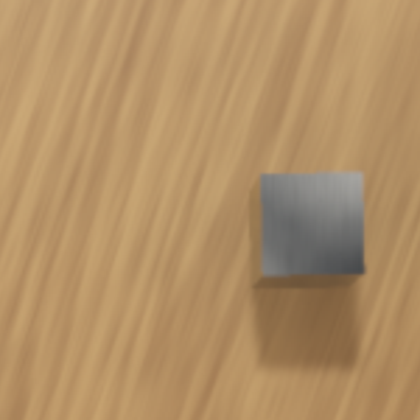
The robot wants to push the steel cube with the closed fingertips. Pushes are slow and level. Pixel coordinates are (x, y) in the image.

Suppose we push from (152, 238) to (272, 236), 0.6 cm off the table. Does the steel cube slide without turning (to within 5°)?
Yes.
